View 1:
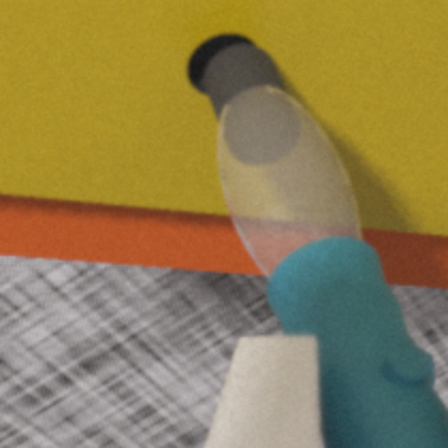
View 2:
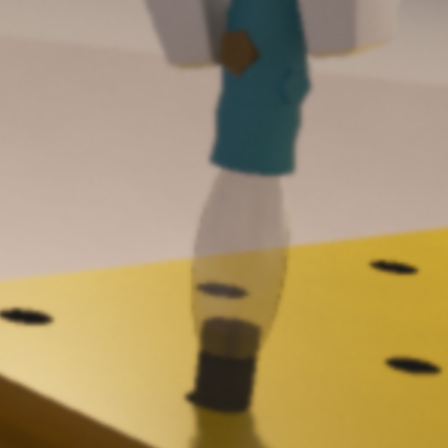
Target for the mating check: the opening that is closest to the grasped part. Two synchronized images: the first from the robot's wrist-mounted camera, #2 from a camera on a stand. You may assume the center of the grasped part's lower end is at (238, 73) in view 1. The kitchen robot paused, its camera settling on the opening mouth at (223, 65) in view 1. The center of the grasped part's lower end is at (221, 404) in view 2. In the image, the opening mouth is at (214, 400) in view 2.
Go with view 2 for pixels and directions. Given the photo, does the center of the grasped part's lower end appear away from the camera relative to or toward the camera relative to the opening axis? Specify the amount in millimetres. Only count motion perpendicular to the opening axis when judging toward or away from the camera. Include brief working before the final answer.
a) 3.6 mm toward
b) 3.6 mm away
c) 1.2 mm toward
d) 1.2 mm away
View 2: tip at (221, 404), opening at (214, 400)
View 1: tip at (238, 73), opening at (223, 65)
Let g be the gap along the axis, d the offset away from view 2's camera, and s the offset to the right in view 2
s ≈ 0.7 mm
In view 2 it looks -0.2 mm out along the axis: 0.95 g + 0.3 d = -0.2
In view 1 it looks 1.0 mm out along the axis: 0.63 g - 0.77 d - 0.08 s = 1.0
Solving: g = 0.2 mm, d = -1.2 mm
Final answer: c
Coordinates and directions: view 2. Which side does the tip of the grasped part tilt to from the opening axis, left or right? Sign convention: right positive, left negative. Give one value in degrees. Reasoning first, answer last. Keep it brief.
Tip at (221, 404)
30 mm back along its center line: (260, 101)
If it were straight, that would be at (262, 102)
The difference has a component of 2.1 px left
At about 10.62 px/mm, that's 2.1 / 10.62 = 0.2 mm
Its back end leans asin(0.2 / 30) = 0° that way
Final answer: 0
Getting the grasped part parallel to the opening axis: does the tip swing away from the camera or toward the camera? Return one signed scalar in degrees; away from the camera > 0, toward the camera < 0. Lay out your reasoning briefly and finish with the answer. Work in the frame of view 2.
Tip at (221, 404)
30 mm back along its center line: (260, 101)
If it were straight, that would be at (262, 102)
The difference has a component of 0.2 px away from the camera
At about 1.97 px/mm, that's 0.2 / 1.97 = 0.1 mm
Its back end leans asin(0.1 / 30) = 0° that way
Final answer: 0
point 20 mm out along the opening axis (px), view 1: (294, 235)
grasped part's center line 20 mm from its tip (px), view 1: (308, 243)
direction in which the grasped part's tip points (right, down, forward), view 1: [-0.27, -0.75, 0.61]
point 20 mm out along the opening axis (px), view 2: (241, 202)
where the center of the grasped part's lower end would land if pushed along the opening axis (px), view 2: (221, 405)
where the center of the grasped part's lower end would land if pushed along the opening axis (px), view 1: (238, 72)
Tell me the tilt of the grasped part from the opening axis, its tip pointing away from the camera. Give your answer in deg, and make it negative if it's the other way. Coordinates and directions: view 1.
0
